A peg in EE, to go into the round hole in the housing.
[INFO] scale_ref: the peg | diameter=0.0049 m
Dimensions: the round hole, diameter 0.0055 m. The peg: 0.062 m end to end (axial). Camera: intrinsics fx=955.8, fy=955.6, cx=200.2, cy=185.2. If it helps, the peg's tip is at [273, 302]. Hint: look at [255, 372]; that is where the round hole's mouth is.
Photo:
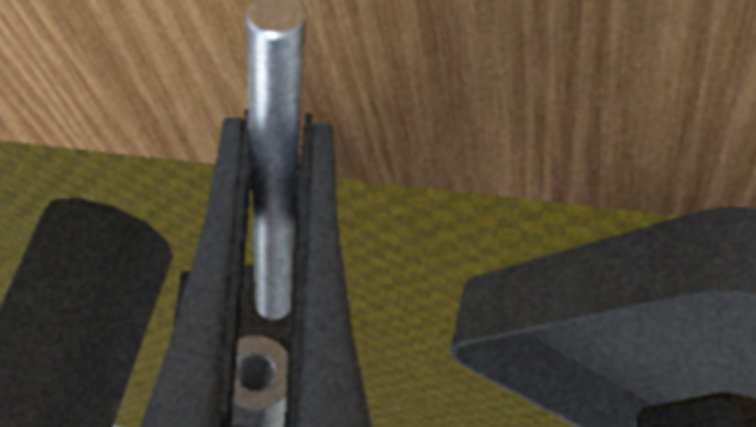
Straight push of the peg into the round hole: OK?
Not yet. Swing the peg's tail end 3.1 degrees right, pivoting on its tip. Move the peg 1 mm left and 4 mm to the near side. Then slide it straight in.

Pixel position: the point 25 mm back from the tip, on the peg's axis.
[274, 219]

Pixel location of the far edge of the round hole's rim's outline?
[257, 354]

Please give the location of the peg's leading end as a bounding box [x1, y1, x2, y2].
[255, 286, 291, 319]

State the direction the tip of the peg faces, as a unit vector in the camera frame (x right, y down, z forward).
[0.06, 0.49, 0.87]

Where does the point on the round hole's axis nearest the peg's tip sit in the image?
[260, 332]

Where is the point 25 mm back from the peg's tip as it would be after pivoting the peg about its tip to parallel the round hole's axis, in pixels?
[286, 218]

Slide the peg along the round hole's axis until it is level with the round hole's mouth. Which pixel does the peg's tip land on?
[267, 345]

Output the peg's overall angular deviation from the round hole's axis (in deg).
3.2 degrees
